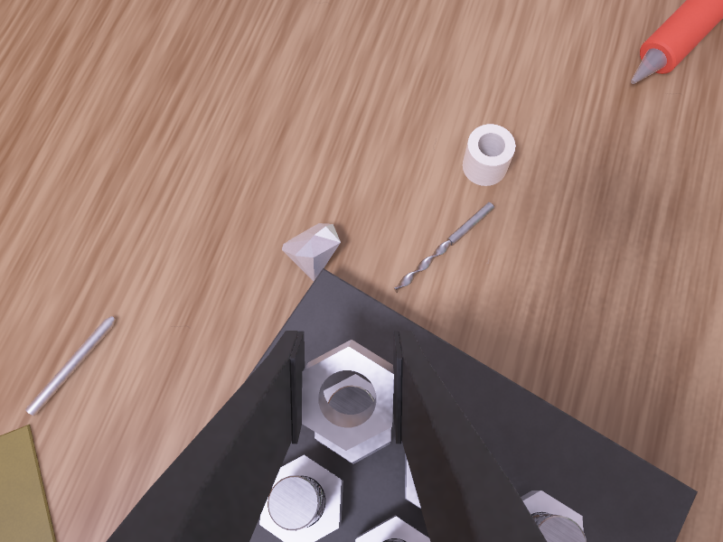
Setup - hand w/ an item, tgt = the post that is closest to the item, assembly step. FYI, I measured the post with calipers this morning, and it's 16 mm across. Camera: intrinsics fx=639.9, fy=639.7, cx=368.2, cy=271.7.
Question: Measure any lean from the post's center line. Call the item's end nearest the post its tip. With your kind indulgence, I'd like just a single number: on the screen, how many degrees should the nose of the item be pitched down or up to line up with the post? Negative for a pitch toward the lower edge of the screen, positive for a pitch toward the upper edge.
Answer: -22°
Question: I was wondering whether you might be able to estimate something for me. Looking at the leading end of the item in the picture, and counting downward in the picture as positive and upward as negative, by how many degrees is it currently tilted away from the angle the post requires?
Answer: -22°
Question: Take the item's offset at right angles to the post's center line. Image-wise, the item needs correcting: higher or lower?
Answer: Lower
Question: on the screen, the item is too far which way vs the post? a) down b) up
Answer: b
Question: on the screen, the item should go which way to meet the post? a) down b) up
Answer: a
